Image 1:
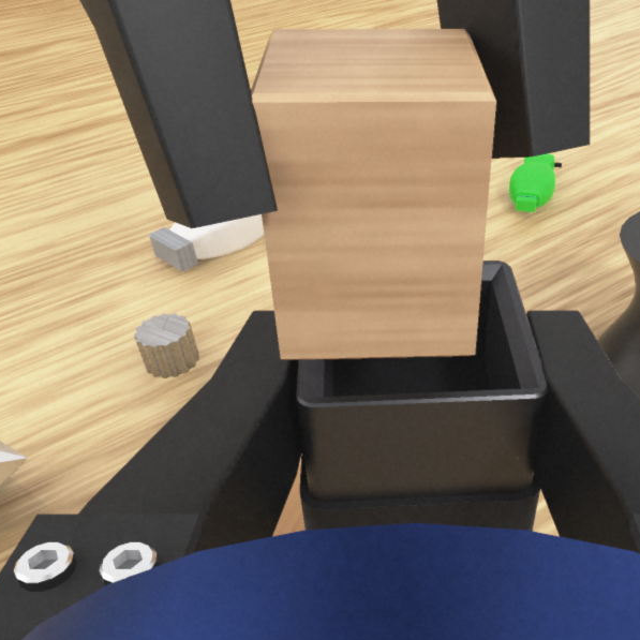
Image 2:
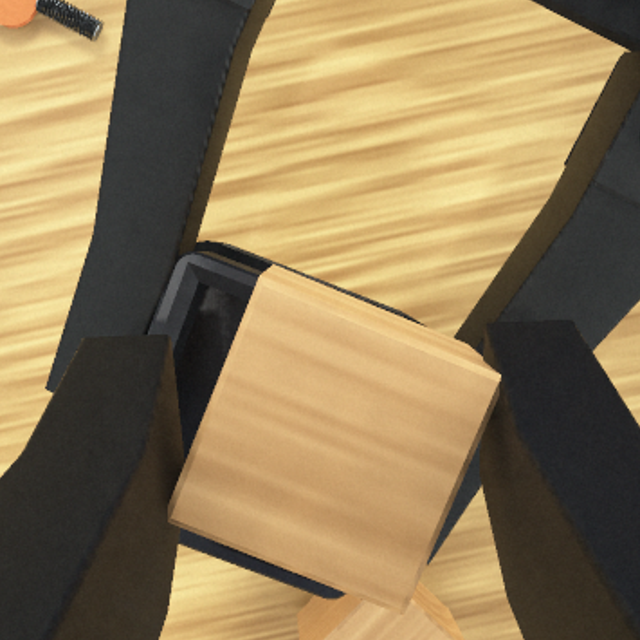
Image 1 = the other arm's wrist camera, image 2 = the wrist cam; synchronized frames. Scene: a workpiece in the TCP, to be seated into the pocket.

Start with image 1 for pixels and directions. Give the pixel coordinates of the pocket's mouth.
[415, 323]

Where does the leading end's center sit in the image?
[377, 306]

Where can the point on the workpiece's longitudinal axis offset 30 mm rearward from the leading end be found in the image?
[372, 92]

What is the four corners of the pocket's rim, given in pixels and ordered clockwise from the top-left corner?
[325, 275], [492, 270], [522, 379], [322, 387]

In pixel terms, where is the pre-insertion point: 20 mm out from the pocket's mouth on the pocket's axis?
[417, 209]

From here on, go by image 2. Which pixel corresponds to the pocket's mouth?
[263, 429]

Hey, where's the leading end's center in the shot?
[331, 399]

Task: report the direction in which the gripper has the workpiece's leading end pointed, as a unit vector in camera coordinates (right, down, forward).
[0.00, -0.15, 0.99]

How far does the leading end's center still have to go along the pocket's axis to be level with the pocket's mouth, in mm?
8.9 mm

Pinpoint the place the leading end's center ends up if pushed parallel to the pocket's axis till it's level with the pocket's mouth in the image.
[329, 391]

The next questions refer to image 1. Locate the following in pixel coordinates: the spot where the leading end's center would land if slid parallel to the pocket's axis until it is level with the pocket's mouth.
[378, 354]

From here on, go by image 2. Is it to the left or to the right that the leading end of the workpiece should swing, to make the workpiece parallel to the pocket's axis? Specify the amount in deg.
left, 1°

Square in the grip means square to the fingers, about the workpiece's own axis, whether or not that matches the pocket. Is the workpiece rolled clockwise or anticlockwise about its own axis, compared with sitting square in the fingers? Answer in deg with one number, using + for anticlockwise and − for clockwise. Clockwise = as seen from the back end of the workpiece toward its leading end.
-24

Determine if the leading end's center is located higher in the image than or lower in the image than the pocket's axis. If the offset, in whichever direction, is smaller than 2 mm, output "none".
higher

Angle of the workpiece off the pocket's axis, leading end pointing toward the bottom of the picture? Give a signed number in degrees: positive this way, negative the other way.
-1

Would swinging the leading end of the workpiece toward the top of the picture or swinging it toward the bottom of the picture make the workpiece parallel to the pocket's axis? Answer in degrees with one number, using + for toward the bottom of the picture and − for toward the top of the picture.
1

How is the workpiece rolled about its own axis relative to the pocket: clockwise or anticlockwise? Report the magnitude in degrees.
clockwise, 1°

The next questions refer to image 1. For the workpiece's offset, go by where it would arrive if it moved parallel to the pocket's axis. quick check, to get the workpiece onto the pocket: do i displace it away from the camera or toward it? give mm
away from the camera, 7.9 mm

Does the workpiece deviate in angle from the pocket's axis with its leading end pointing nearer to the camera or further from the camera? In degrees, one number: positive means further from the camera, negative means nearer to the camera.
-2

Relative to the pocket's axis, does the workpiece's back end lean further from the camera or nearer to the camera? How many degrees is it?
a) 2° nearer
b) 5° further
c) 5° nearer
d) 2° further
d
